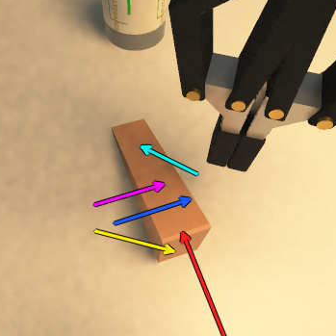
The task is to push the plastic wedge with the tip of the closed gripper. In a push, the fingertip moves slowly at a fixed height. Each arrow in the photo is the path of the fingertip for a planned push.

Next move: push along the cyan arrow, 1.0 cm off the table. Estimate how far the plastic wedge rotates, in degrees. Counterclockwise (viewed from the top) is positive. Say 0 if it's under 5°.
23
